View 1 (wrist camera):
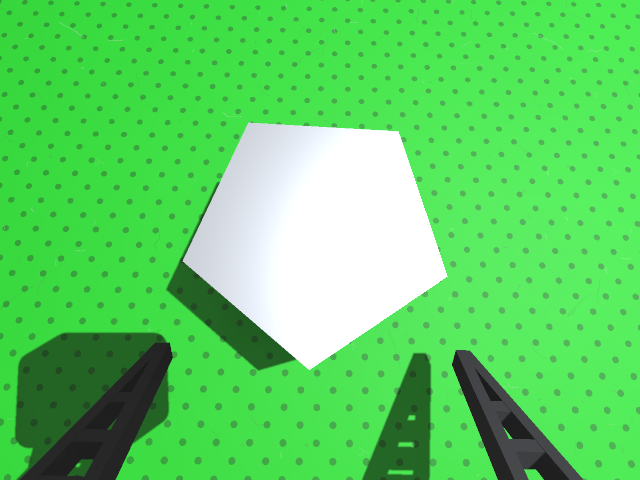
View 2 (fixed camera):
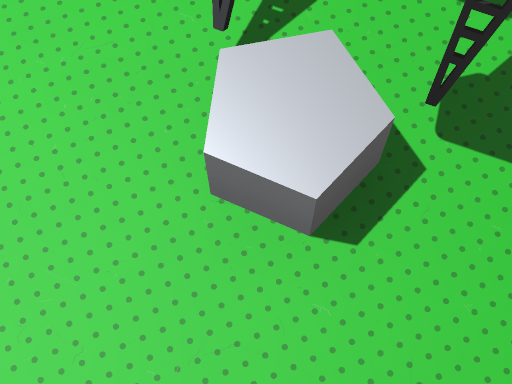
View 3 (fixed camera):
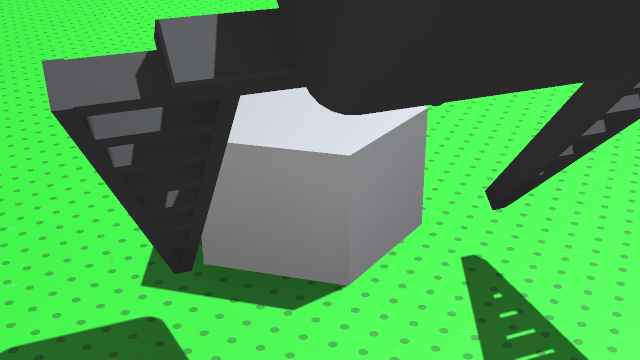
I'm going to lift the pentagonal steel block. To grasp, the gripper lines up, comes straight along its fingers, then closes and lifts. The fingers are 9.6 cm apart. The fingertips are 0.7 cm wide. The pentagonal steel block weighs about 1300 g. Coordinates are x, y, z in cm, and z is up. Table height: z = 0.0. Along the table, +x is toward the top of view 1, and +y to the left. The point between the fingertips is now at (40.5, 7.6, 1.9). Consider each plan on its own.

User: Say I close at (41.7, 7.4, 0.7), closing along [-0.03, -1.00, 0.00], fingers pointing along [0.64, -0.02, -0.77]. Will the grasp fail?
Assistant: Yes.

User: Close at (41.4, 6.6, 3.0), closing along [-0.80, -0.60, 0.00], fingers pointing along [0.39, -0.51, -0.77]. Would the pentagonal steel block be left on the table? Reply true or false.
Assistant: true

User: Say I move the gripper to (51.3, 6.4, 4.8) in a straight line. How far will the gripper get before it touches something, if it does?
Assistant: All the way

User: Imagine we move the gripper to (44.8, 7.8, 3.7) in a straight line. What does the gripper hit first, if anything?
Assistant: Nothing
